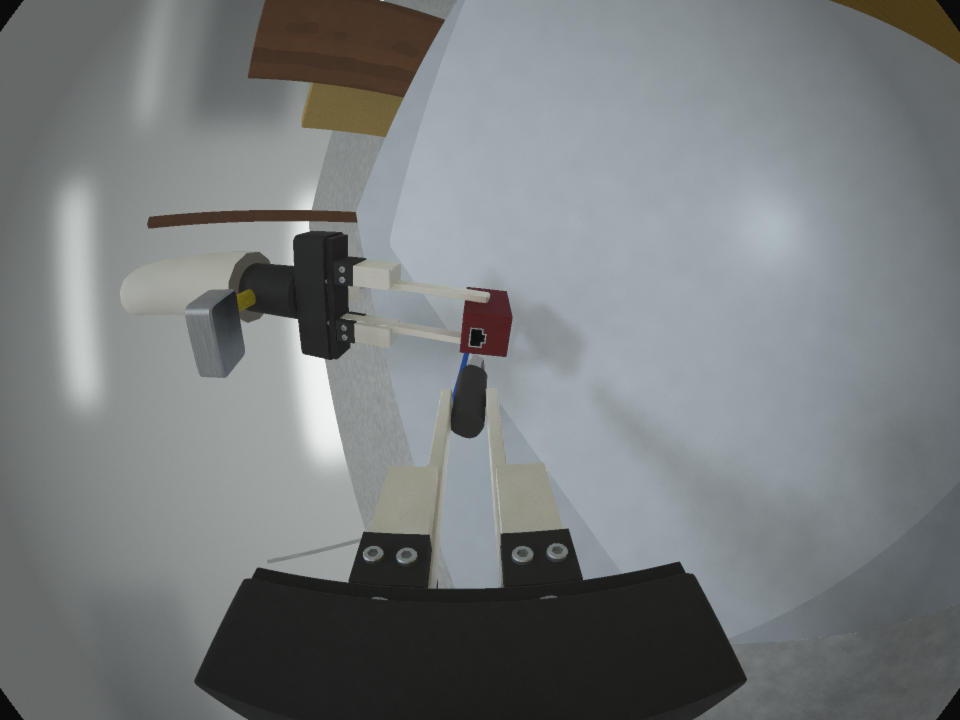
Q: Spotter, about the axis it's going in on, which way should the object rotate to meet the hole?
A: Counterclockwise

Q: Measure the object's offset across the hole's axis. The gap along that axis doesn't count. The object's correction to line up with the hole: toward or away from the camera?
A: Toward

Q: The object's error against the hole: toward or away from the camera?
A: Away

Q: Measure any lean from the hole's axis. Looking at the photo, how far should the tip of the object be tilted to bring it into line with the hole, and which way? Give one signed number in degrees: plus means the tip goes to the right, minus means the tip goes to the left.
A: -2°
